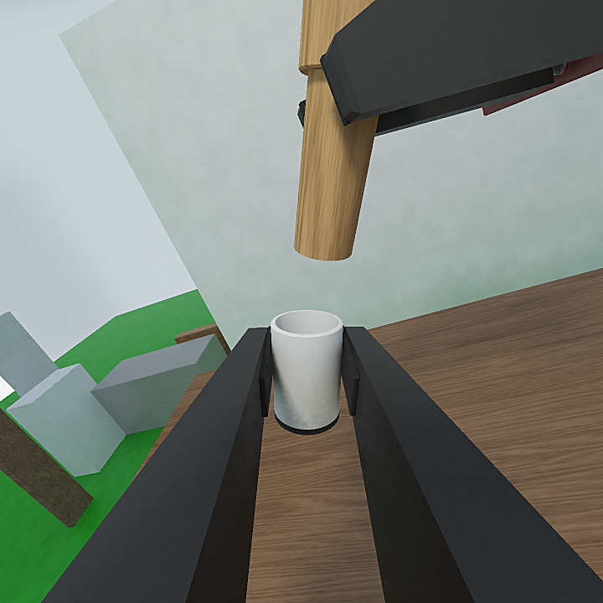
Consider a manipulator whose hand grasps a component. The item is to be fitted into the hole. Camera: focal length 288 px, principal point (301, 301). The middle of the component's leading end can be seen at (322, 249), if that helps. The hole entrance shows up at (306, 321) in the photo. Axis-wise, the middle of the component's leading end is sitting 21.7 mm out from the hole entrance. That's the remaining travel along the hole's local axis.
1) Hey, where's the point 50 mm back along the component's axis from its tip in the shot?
(347, 67)

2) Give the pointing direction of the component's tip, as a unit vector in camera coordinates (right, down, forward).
[-0.09, 0.85, 0.52]

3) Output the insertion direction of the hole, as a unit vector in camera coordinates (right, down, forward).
[0.01, 0.95, 0.30]

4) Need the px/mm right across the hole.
3.1

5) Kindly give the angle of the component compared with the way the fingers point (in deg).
62 deg

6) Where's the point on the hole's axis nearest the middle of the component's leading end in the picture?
(306, 254)

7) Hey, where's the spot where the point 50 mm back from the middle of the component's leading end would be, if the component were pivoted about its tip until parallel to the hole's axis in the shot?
(325, 79)

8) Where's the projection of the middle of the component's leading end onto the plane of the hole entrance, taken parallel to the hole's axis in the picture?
(322, 307)

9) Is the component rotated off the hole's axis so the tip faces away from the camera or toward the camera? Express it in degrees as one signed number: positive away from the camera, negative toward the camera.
14

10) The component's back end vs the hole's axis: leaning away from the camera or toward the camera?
Toward

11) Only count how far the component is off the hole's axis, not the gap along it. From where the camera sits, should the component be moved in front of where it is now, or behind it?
in front

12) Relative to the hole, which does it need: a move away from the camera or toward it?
toward

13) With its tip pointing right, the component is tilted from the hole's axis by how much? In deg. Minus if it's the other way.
-6

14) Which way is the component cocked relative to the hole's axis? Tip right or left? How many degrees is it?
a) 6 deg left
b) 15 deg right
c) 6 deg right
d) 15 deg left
a

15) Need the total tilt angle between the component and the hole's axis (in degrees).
15 deg
